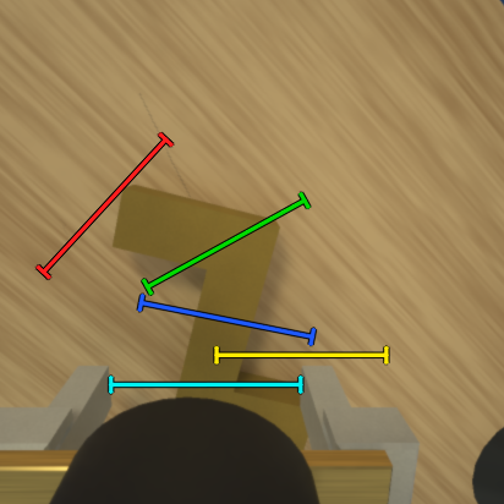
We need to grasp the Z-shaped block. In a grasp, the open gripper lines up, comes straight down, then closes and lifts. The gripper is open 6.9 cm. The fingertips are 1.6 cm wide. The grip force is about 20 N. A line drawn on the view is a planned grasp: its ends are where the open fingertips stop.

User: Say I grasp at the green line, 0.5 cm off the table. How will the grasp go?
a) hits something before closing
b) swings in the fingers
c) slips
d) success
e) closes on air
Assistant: d
